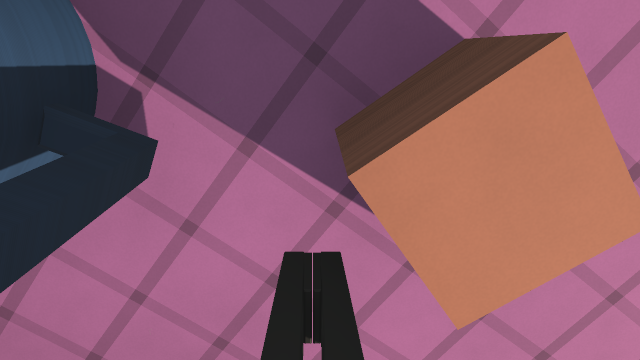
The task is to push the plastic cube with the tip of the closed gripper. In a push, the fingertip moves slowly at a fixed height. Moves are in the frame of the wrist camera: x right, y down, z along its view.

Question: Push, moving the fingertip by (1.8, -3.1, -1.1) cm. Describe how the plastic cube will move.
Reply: It slides, and turns clockwise by about 25° (seen from above).

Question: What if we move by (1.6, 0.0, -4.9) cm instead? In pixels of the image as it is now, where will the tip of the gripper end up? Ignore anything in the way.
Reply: (410, 358)

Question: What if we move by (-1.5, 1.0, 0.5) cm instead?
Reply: (261, 306)

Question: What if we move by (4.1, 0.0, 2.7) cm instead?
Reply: (428, 257)
